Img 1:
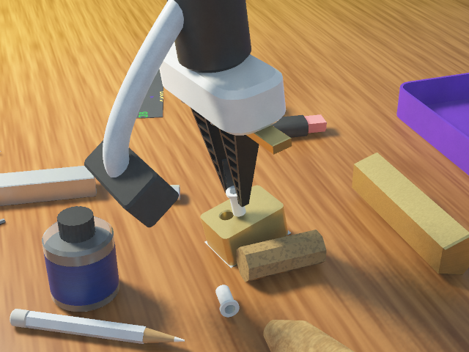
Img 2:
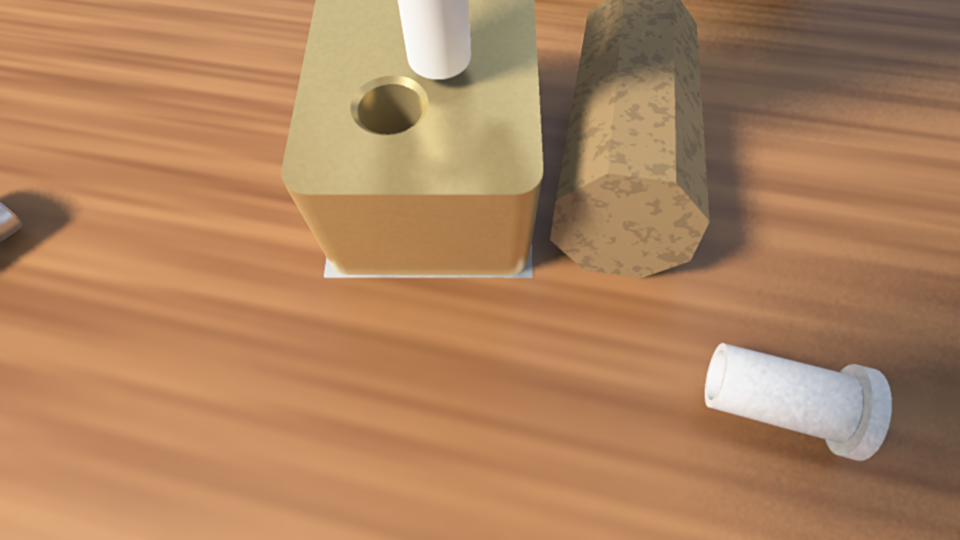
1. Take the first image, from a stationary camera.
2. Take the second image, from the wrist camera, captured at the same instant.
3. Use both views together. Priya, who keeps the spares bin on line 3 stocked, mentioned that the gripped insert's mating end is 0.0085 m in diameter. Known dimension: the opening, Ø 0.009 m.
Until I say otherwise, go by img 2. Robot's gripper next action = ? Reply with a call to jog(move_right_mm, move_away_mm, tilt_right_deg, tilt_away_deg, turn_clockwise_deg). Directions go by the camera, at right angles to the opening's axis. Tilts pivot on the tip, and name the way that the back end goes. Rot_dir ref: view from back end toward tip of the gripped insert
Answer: jog(-7.7, -5.0, 0, 0, 0)
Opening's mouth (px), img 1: (226, 214)
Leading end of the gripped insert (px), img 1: (239, 212)
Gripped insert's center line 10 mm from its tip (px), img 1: (236, 200)
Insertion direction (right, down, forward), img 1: [0.17, 0.79, 0.59]
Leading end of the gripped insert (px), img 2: (439, 55)
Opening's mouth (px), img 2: (389, 104)
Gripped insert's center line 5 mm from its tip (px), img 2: (436, 24)
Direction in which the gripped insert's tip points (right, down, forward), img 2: [0.01, 0.43, 0.90]
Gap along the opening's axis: 2.5 mm
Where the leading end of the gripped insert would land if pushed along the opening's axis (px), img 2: (440, 70)
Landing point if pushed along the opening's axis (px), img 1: (240, 215)
